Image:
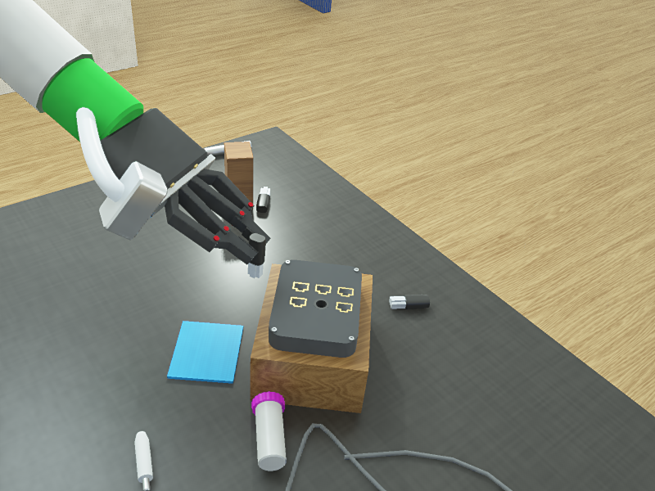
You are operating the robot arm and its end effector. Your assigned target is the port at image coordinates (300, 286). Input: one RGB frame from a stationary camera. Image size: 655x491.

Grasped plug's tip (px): (255, 274)
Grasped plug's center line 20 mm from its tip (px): (256, 256)
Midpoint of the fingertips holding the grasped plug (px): (259, 251)
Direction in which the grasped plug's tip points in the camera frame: [-0.12, 0.80, 0.59]
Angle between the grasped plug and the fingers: 62°
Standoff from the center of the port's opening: 1.05 cm
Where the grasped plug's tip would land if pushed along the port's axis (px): (255, 283)
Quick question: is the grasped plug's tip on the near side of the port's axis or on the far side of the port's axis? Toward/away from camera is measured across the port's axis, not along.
Far side
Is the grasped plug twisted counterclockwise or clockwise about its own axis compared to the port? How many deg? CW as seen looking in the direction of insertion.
Clockwise, 20°
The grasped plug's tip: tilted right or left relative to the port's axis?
Left
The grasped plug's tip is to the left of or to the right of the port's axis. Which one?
Left
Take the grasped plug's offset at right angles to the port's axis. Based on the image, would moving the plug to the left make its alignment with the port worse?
Yes
